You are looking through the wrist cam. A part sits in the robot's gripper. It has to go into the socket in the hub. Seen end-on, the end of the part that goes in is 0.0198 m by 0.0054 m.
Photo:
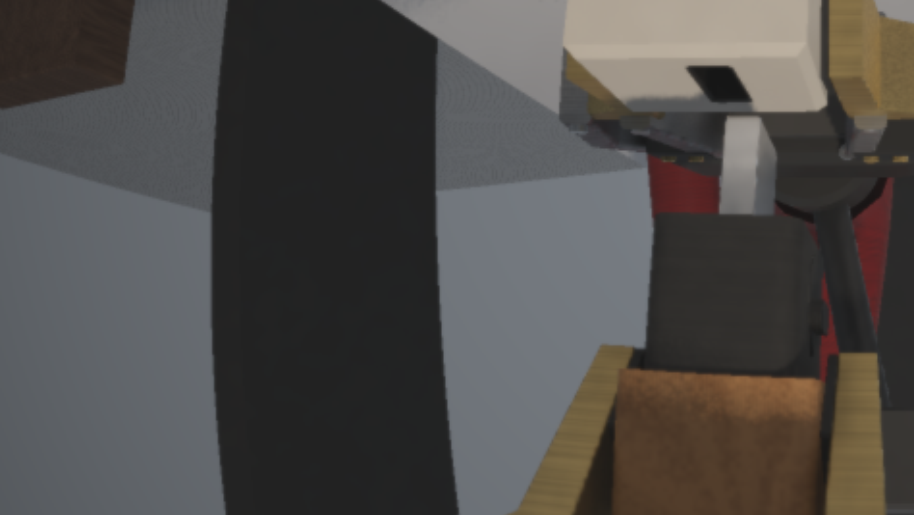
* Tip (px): (752, 135)
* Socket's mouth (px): (720, 85)
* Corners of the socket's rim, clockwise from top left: (688, 67), (728, 66), (749, 101), (714, 101)
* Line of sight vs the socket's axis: 74.1°
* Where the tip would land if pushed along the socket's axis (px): (754, 85)
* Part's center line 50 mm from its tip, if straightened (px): (747, 442)
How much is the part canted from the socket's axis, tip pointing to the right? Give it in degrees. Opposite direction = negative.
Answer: 1.8
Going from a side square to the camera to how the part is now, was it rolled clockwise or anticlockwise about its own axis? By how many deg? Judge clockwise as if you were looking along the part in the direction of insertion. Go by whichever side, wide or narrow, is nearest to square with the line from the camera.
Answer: Anticlockwise, 10.2°
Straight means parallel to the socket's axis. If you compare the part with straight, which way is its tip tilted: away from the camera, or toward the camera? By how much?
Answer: Away from the camera, 4.2 degrees
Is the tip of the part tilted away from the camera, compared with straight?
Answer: Yes
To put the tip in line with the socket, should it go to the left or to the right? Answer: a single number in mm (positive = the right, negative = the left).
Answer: -5.7
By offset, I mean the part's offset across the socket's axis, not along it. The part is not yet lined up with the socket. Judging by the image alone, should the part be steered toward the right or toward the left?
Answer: Toward the left
